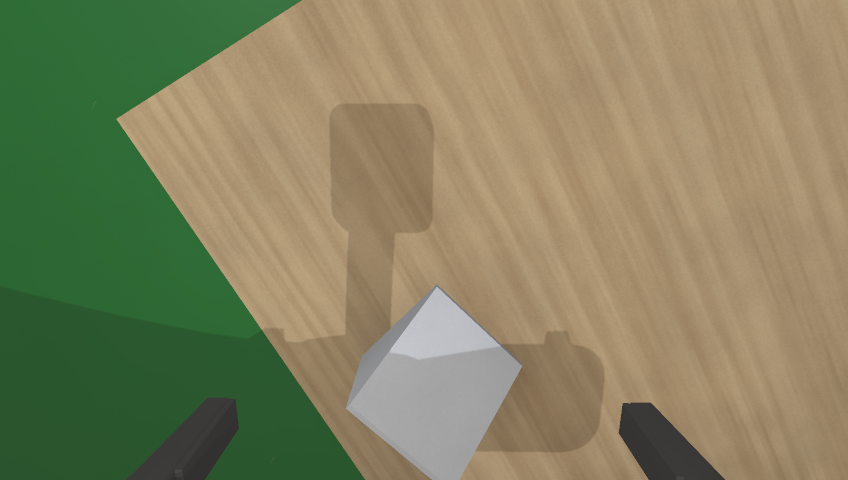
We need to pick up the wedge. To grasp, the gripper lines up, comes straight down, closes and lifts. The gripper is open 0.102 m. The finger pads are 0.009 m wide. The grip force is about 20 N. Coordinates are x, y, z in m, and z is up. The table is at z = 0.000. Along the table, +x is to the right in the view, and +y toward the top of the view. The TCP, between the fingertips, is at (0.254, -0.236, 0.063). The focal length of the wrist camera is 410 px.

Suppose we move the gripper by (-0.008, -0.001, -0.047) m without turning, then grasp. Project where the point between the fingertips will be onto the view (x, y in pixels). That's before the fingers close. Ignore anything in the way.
(407, 335)

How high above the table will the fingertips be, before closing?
0.015 m

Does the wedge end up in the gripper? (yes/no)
no
